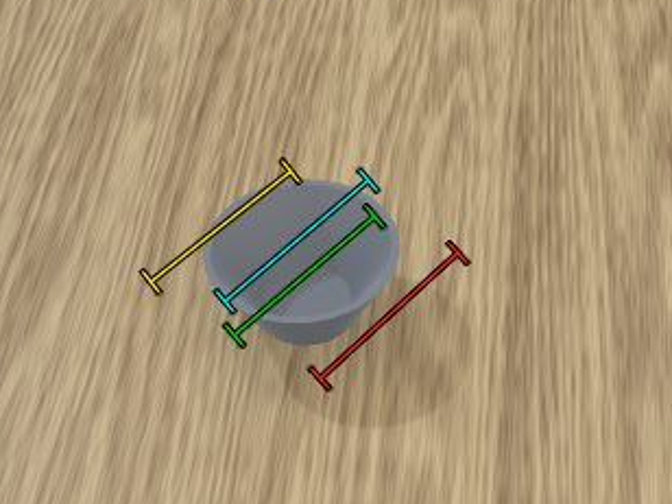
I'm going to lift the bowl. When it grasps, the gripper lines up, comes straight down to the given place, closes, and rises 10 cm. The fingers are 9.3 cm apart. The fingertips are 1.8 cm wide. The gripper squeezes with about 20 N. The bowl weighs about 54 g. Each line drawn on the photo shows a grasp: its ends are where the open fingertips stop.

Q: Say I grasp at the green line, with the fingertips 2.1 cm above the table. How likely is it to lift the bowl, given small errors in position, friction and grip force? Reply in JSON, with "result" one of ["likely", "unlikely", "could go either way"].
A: {"result": "likely"}
